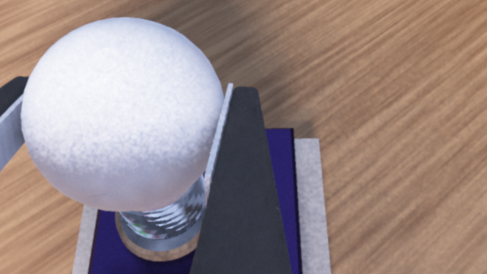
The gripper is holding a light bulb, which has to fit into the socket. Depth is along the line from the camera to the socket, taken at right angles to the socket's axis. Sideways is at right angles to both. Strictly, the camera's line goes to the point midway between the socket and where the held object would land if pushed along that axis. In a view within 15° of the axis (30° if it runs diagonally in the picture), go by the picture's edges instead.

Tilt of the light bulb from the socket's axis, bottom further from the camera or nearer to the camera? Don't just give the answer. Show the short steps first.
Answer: If it were straight, the light bulb would be seen about 27° from end-on
It's seen about 23° from end-on
Its top leans 27 - 23 = 4° nearer to the camera, so its bottom points further from the camera
Final answer: further
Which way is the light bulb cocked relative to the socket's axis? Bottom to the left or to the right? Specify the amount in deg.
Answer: right, 3 degrees
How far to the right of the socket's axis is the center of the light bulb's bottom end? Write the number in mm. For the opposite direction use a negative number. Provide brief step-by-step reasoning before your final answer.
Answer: Bottom at (164, 199), socket at (164, 209)
Gap along the axis ≈ 8.7 mm
Pushed straight in, it lands at (167, 212)
Its miss has a component of 2.1 px to the right
Scale that way ≈ 3.34 px/mm
Offset = 2.1 / 3.34 = 0.6 mm
Final answer: 0.6
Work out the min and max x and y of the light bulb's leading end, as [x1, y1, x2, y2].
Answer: [123, 164, 203, 237]
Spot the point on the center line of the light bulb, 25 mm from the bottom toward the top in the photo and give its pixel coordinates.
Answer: (150, 165)
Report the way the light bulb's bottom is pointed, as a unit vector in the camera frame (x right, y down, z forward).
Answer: [-0.08, 0.53, 0.85]
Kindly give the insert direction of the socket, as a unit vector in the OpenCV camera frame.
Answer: [-0.09, 0.60, 0.79]
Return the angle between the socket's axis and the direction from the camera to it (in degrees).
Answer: 26 degrees
